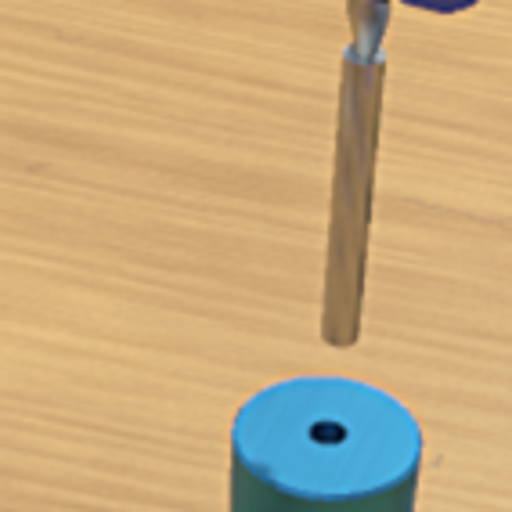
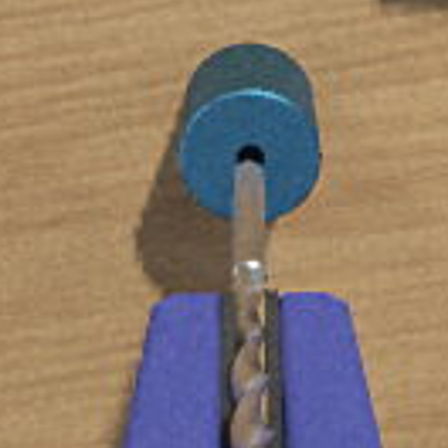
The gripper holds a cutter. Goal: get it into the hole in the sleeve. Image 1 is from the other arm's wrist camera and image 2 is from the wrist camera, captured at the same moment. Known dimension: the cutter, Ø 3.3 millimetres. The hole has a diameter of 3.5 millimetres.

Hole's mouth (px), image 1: (327, 432)
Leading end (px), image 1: (339, 338)
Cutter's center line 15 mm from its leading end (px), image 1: (353, 182)
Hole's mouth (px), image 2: (250, 159)
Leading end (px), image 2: (248, 174)
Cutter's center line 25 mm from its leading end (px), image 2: (249, 272)
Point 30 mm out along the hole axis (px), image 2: (252, 270)
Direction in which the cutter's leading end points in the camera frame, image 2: [-0.02, -0.29, 0.96]
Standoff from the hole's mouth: 9 mm
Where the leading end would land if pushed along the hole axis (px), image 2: (248, 145)
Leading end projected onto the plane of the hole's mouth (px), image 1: (332, 421)
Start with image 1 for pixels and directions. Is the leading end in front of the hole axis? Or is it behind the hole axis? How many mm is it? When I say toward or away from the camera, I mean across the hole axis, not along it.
2 mm behind
